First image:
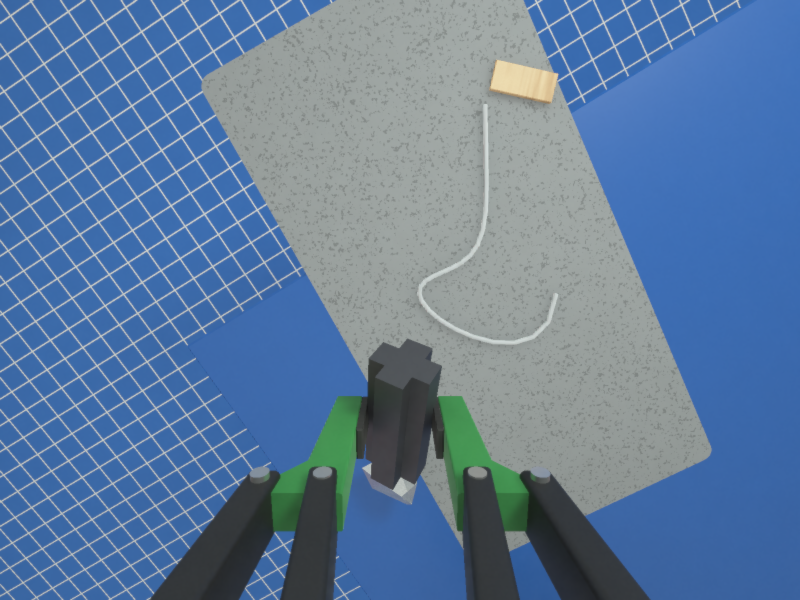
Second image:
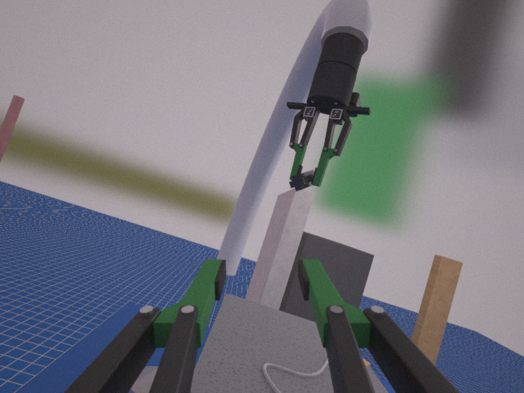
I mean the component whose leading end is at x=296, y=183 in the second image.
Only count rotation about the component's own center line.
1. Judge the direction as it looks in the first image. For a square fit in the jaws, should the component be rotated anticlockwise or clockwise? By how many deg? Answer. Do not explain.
Anticlockwise, 28 degrees
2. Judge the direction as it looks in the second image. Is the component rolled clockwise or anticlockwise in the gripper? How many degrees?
Anticlockwise, 28 degrees
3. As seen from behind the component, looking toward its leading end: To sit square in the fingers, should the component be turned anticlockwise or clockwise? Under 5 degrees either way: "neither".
Anticlockwise
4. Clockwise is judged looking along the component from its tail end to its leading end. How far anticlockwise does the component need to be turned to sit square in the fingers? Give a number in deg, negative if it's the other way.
28
